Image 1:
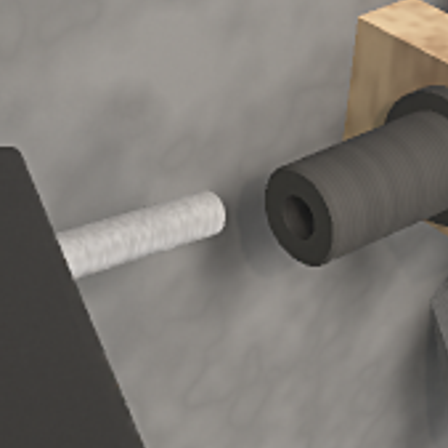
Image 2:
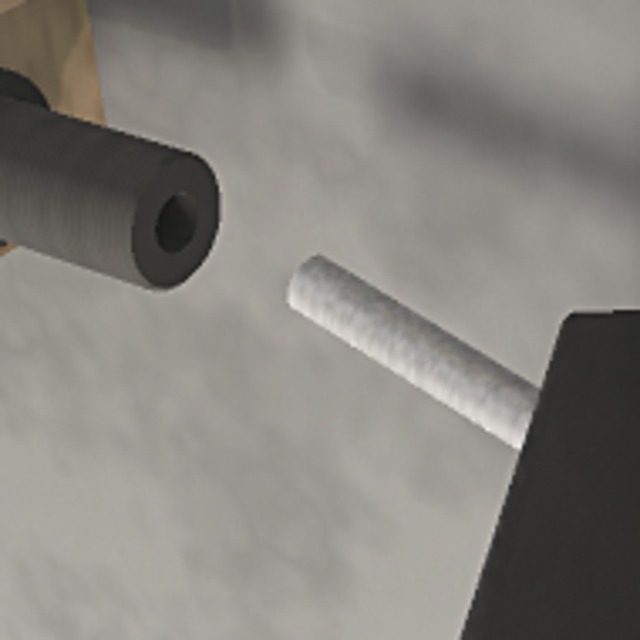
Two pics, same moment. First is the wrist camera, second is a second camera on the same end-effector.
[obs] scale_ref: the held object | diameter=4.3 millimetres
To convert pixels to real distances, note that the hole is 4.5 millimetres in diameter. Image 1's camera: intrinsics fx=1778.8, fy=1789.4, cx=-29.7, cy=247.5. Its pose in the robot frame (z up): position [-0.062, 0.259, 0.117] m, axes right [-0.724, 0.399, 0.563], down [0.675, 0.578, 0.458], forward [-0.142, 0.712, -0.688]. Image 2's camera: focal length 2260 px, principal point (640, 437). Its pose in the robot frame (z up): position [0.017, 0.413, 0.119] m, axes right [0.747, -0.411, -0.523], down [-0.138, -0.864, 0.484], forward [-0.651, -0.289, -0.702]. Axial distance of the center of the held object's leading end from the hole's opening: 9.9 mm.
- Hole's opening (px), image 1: (298, 217)
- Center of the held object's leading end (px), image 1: (207, 213)
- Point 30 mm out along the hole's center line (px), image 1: (48, 324)
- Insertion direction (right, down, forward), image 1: [0.83, -0.32, 0.46]
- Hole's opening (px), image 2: (177, 223)
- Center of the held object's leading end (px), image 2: (308, 282)
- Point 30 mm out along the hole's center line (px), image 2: (524, 334)
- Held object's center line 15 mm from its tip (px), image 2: (467, 380)
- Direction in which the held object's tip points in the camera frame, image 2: [-0.78, -0.48, 0.40]
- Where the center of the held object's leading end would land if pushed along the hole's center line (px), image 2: (202, 247)
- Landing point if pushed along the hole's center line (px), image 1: (285, 180)
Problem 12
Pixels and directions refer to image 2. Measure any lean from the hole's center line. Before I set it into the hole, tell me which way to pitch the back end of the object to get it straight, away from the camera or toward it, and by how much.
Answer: Toward the camera by 2°
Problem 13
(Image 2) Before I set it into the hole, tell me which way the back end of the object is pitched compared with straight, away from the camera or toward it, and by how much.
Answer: Away from the camera by 2°
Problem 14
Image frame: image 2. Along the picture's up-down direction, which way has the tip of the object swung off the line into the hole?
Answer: Upward
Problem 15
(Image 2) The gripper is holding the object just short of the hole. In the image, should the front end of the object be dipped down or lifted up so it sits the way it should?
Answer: down
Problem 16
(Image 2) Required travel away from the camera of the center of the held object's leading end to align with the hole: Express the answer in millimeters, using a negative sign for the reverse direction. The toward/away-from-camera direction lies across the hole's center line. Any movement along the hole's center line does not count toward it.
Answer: -3.6
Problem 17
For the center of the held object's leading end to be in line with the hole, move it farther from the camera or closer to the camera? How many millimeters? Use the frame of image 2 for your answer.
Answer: 3.6 mm closer
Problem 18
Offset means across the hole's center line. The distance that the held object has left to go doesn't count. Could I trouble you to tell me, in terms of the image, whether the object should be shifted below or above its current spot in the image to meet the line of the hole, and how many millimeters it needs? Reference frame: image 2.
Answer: Above, 1.1 mm
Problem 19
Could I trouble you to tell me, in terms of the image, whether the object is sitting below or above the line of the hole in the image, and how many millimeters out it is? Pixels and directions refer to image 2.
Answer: Below, 1.1 mm
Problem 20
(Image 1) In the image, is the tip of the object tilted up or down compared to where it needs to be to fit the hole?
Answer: down
